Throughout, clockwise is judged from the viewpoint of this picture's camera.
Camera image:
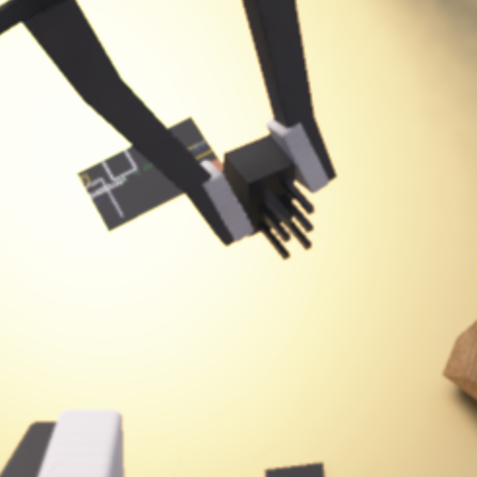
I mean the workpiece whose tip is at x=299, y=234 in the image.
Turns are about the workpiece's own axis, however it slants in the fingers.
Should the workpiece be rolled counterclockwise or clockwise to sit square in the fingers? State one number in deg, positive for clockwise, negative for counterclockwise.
-16
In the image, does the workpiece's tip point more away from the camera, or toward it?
Toward
